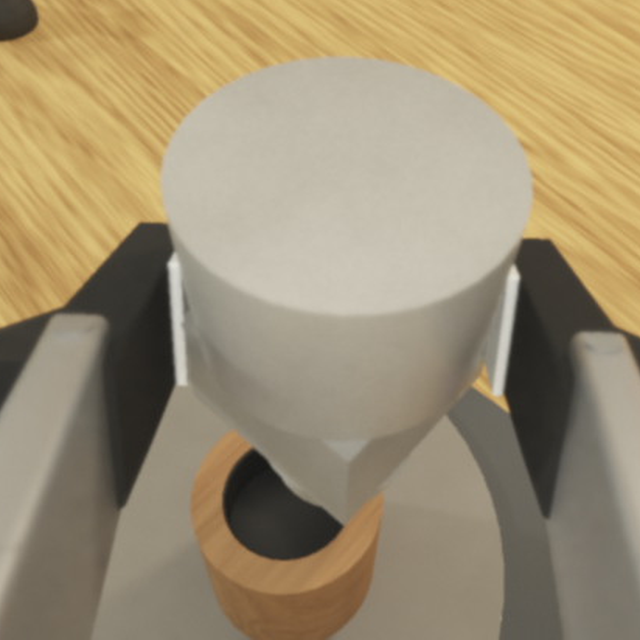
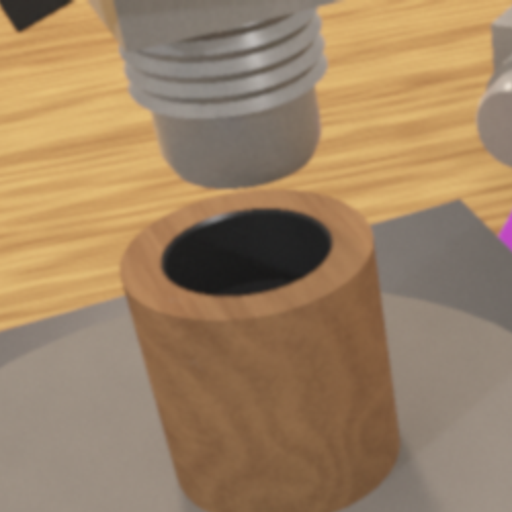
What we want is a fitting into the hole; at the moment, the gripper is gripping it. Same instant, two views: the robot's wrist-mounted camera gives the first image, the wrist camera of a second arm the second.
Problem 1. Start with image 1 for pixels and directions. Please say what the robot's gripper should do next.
Shift the fitting 10.7 mm left and 3.8 mm to the near side. Then guide it straight in.
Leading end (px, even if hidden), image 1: (338, 453)
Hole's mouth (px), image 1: (288, 494)
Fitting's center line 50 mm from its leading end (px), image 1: (344, 309)
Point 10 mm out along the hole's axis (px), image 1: (286, 474)
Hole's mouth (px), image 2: (246, 250)
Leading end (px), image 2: (244, 155)
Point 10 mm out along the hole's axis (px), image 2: (235, 193)
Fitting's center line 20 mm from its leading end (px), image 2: (219, 30)
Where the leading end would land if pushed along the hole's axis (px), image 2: (256, 215)
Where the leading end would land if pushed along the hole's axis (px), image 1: (337, 476)
